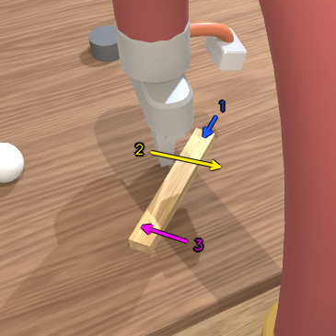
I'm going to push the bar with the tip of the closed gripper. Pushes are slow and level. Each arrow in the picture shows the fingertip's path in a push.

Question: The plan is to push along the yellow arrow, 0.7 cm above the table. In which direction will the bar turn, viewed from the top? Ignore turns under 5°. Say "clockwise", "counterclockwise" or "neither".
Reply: clockwise

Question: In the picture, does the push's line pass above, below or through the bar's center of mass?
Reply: Above it

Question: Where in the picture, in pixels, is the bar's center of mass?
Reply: (175, 186)

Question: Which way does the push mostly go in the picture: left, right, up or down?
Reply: right

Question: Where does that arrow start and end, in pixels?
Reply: From (151, 152) to (219, 166)
